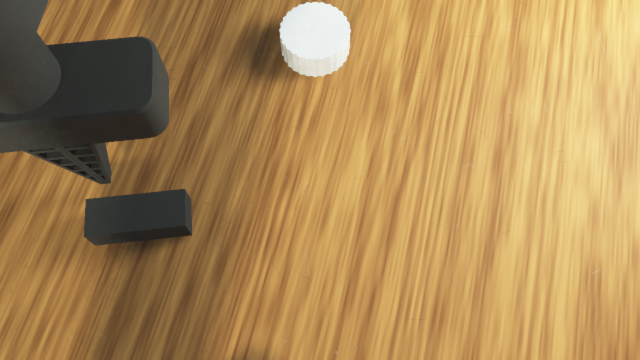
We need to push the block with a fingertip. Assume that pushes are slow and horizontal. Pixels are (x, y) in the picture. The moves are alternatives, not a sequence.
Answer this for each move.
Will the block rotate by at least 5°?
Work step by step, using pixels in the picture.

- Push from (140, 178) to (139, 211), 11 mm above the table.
Center of mass: (139, 217)
The line of the push goes through the center of mass.
That leaves almost no lever to turn it.
Answer: No.

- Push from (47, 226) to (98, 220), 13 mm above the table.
Center of mass: (139, 217)
The line of the push goes through the center of mass.
That leaves almost no lever to turn it.
Answer: No.

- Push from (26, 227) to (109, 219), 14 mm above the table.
Center of mass: (139, 217)
The line of the push goes through the center of mass.
That leaves almost no lever to turn it.
Answer: No.
